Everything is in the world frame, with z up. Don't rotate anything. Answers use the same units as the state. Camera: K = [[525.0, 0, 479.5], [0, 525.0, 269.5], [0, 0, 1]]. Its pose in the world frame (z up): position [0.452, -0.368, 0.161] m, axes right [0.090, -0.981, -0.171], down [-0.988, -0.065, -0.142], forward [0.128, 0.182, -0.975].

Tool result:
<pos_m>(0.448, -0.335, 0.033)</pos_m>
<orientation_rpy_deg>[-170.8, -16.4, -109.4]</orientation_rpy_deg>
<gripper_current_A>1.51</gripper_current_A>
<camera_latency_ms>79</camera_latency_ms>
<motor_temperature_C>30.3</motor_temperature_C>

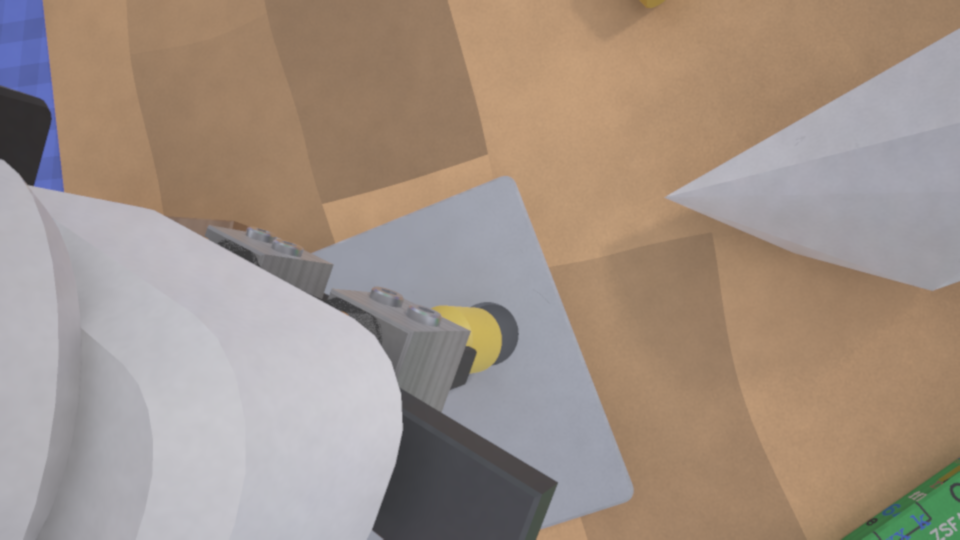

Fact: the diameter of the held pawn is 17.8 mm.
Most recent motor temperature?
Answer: 30.3 C
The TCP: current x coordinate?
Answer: 0.448 m
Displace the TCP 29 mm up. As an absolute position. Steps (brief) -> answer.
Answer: Now at (0.448, -0.335, 0.033)
Move by (0.000, 0.000, 0.029)
x: 0.448 + 0.000 = 0.448
y: -0.335 + 0.000 = -0.335
z: 0.033 + 0.029 = 0.062
Final answer: (0.448, -0.335, 0.062)
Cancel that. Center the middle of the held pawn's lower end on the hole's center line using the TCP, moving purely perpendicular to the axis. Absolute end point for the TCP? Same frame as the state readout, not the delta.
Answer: (0.450, -0.338, 0.033)
